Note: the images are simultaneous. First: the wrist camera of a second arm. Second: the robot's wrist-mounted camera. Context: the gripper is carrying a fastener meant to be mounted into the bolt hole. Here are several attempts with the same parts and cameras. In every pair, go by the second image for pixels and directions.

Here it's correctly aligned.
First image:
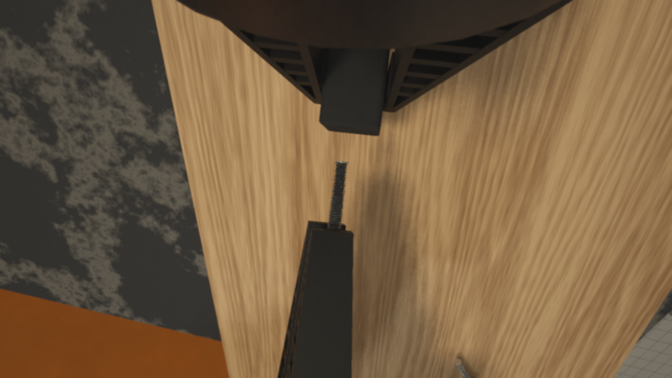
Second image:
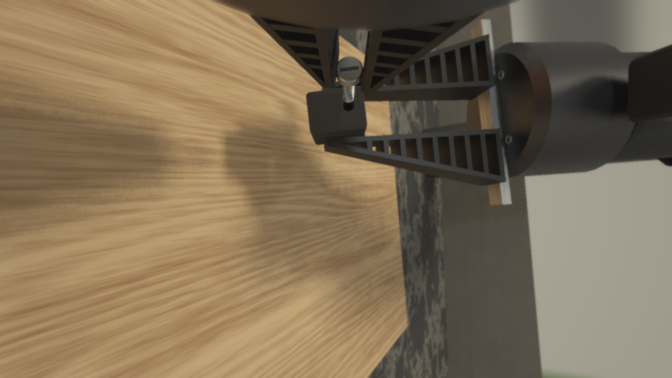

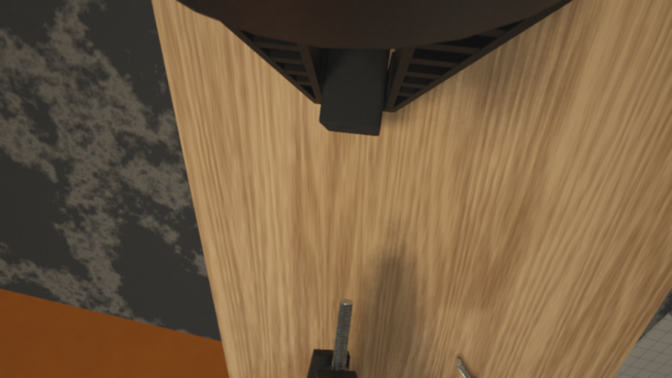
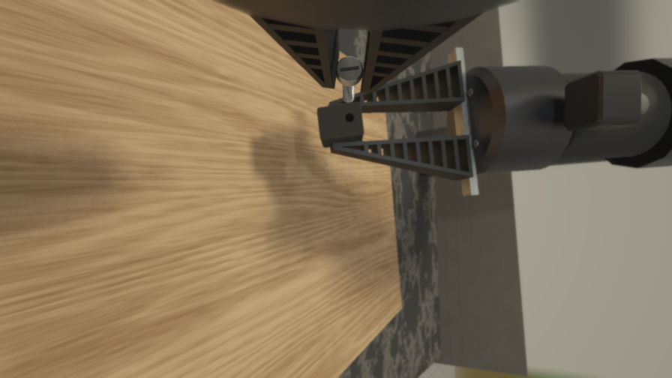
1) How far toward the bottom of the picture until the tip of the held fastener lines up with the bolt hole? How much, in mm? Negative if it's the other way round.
-7
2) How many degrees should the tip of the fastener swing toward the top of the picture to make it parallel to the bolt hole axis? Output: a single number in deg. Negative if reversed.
0
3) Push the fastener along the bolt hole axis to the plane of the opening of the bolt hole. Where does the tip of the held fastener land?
(347, 129)
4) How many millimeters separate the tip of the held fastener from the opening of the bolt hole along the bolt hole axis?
61 mm

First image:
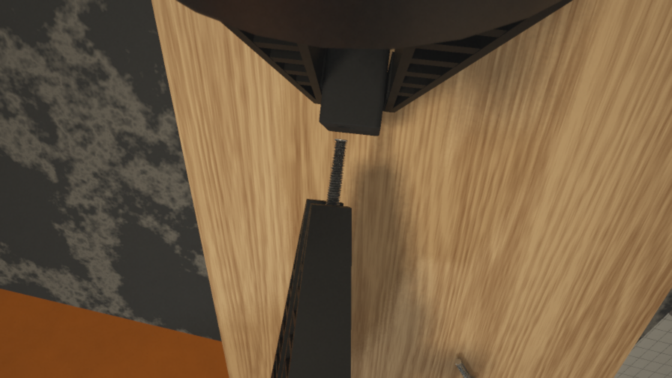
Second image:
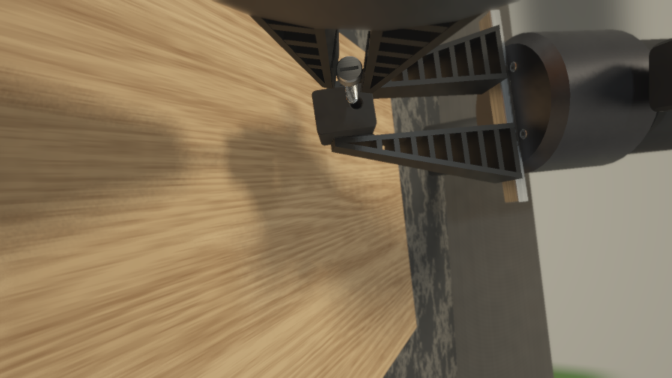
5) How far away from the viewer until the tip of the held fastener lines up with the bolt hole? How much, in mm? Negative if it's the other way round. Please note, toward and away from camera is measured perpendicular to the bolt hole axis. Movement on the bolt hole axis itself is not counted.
-1
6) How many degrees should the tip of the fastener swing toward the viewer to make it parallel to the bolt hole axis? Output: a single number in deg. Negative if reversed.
-1
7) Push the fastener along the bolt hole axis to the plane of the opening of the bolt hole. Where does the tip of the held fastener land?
(351, 100)
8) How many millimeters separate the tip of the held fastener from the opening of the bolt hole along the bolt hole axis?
4 mm

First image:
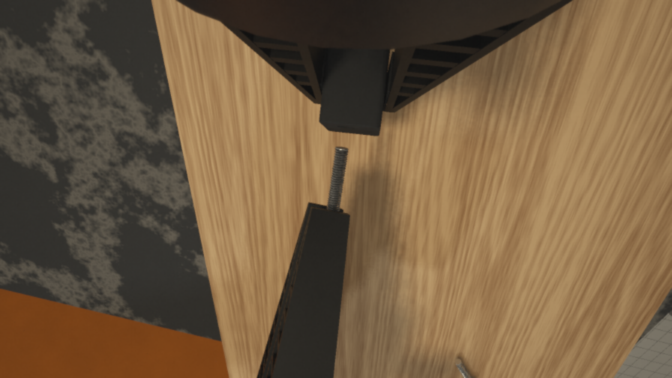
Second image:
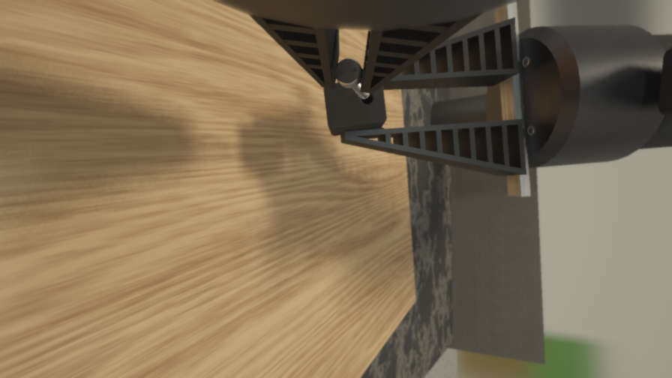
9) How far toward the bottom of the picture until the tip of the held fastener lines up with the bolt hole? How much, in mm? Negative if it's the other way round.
0
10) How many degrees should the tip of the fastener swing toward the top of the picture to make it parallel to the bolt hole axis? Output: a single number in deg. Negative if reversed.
1
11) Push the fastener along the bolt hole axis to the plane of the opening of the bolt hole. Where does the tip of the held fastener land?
(363, 97)
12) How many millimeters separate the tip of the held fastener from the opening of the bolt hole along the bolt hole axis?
7 mm

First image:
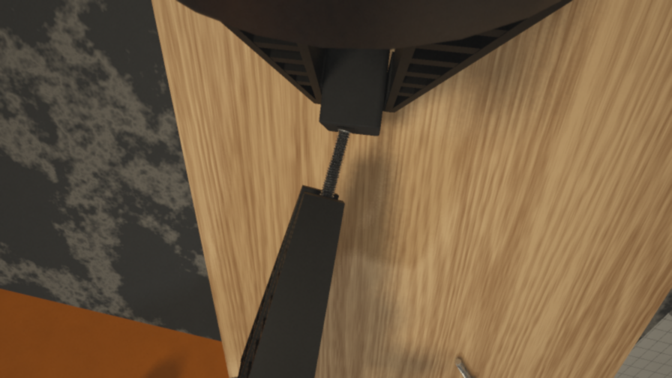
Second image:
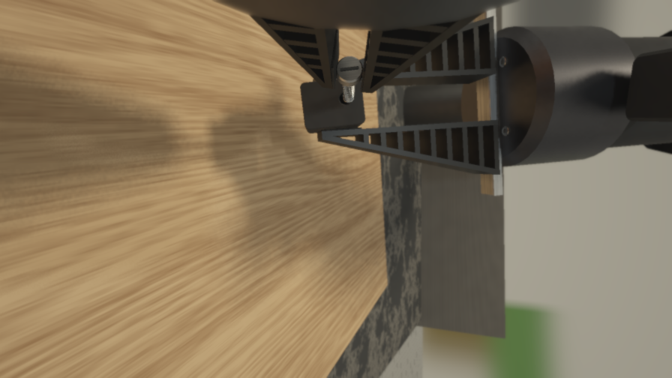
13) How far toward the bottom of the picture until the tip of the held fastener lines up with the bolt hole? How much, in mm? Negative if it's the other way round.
0
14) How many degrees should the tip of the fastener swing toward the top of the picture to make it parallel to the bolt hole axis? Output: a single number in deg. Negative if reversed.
9
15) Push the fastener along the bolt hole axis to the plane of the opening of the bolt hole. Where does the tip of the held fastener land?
(348, 97)
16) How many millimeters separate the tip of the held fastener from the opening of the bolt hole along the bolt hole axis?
1 mm
